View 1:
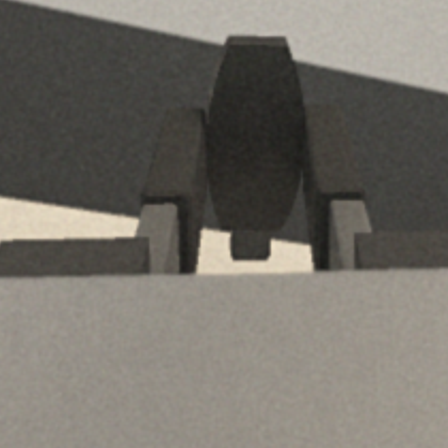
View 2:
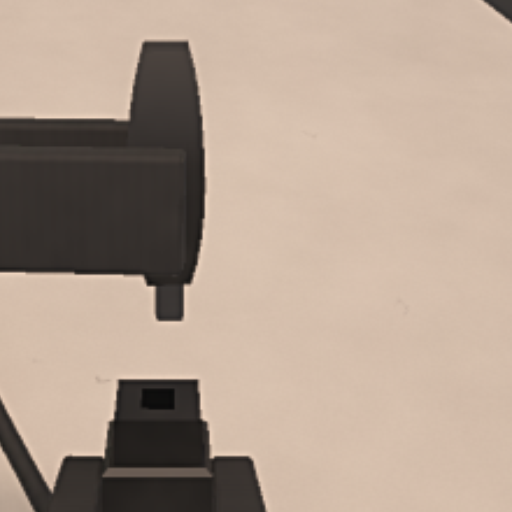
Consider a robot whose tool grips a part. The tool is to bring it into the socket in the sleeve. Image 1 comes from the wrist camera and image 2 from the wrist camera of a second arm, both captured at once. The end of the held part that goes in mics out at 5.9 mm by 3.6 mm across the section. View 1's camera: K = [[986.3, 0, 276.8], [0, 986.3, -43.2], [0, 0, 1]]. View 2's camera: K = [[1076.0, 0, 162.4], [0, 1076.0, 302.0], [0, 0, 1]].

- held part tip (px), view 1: [249, 257]
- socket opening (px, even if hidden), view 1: [229, 345]
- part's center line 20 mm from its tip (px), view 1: [254, 128]
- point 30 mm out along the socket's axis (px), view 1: [225, 151]
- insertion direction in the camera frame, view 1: [0.01, 0.99, 0.15]
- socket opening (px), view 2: [157, 398]
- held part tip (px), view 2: [170, 313]
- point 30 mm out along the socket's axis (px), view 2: [158, 175]
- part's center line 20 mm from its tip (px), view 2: [166, 158]
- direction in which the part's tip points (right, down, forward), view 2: [0.02, 0.93, 0.37]
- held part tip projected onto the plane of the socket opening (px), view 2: [169, 408]
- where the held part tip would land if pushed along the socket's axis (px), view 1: [250, 338]
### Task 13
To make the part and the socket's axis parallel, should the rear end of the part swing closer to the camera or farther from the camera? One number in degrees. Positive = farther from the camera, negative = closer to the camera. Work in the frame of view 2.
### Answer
+3
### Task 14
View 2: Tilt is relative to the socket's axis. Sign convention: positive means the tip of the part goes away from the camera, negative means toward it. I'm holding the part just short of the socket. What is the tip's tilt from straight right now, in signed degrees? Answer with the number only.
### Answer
3
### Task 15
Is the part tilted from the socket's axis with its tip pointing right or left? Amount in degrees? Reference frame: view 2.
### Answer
1 deg right
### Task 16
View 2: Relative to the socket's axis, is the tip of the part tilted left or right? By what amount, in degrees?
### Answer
1 deg right
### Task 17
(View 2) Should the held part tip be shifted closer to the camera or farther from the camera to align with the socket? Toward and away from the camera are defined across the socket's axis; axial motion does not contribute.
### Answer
farther
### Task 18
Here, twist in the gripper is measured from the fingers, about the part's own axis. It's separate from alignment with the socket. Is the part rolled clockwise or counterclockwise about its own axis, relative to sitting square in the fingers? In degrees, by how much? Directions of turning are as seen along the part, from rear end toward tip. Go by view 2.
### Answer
3 deg counterclockwise
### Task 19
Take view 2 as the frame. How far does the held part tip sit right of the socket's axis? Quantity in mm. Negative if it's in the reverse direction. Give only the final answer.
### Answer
+1.5
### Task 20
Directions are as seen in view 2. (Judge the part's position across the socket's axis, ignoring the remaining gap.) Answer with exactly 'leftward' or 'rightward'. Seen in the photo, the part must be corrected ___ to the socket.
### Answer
leftward
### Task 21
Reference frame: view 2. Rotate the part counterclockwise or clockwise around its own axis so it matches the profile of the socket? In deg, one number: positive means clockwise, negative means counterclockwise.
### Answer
-1
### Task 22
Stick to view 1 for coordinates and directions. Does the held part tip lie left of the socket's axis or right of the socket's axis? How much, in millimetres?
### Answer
3.2 mm right
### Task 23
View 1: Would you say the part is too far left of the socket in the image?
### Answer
No
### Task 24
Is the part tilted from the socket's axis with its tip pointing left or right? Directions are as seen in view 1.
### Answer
left
